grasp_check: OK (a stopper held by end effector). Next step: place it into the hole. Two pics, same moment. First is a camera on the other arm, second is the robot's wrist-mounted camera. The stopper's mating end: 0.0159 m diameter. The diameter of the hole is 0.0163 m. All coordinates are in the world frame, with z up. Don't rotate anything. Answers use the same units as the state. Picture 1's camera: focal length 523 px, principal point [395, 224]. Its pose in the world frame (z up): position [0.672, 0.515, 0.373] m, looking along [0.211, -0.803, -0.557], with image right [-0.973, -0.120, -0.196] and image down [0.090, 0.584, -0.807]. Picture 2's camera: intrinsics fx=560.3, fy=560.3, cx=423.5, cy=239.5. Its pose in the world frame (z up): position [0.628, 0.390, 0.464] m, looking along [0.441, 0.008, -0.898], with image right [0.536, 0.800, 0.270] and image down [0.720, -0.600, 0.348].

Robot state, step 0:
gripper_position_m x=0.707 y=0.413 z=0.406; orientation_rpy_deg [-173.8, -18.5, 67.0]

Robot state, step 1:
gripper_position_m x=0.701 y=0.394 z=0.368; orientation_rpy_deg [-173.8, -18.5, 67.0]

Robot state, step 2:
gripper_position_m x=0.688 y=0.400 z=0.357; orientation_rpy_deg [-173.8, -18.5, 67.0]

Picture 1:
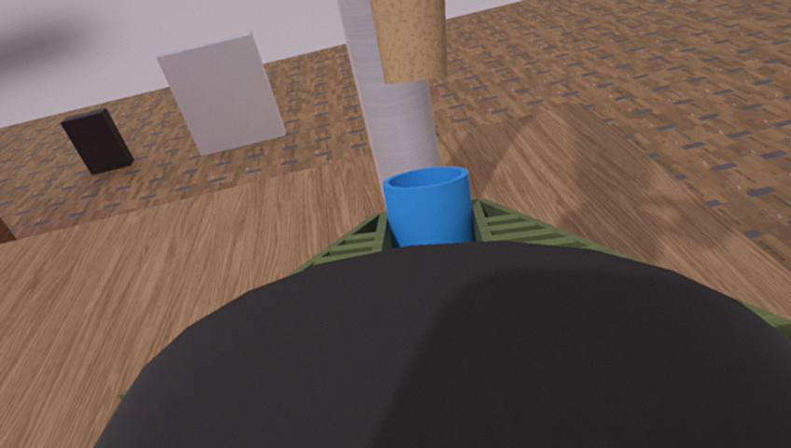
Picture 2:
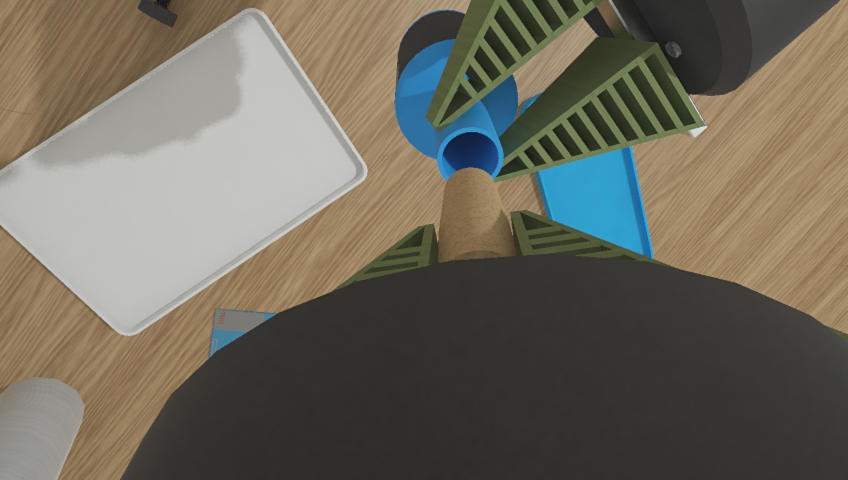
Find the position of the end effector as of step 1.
x=0.701 y=0.394 z=0.368

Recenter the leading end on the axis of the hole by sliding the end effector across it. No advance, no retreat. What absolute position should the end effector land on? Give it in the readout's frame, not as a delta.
x=0.689 y=0.402 z=0.358
